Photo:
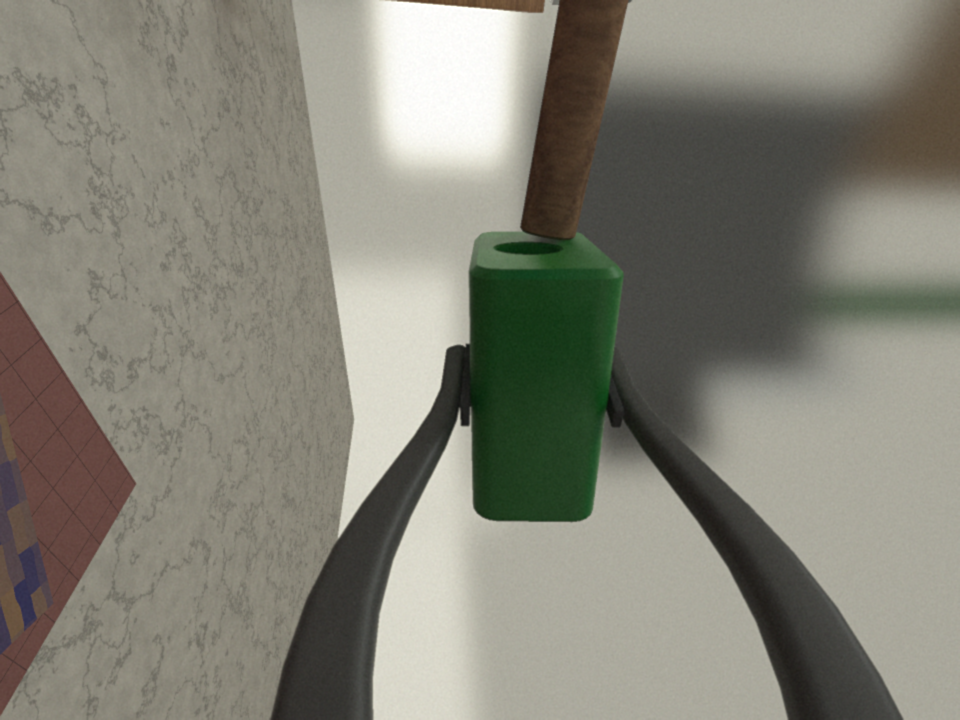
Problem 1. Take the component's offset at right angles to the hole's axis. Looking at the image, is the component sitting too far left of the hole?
No

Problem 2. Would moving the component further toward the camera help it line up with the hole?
Yes

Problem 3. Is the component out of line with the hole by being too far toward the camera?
No

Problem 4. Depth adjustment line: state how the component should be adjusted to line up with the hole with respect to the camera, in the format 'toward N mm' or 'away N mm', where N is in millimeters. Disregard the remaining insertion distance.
toward 12.9 mm

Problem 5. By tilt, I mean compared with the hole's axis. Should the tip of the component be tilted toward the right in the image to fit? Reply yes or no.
yes

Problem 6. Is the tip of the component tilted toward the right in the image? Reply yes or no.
no

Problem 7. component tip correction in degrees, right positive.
8
